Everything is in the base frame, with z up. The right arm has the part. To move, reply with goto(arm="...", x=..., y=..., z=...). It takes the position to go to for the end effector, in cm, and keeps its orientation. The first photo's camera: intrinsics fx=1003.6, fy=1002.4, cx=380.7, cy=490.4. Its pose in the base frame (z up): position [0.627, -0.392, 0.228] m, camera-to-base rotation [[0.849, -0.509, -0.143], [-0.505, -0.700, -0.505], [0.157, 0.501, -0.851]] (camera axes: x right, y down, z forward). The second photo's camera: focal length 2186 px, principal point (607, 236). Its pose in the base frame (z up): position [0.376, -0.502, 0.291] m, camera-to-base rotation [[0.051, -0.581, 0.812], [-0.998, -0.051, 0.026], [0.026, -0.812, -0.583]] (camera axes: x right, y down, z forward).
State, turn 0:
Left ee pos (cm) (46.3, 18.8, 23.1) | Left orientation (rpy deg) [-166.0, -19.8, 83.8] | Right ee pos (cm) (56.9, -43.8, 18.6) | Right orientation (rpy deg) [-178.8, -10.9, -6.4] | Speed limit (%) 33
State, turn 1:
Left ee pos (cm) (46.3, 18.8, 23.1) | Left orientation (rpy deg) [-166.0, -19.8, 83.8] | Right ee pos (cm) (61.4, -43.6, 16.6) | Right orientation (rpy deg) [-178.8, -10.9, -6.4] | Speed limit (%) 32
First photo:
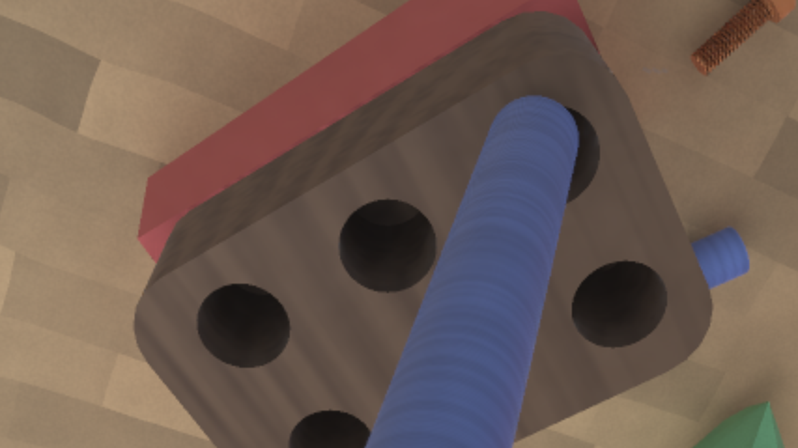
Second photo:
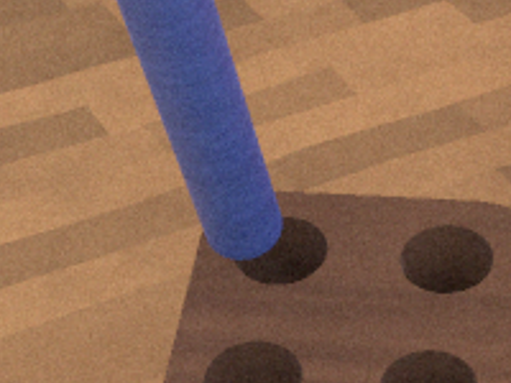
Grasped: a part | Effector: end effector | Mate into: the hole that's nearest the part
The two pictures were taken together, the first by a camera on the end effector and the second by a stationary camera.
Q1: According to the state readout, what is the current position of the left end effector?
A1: (46.3, 18.8, 23.1)
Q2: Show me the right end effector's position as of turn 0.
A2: (56.9, -43.8, 18.6)
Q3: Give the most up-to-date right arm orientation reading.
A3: [-178.8, -10.9, -6.4]
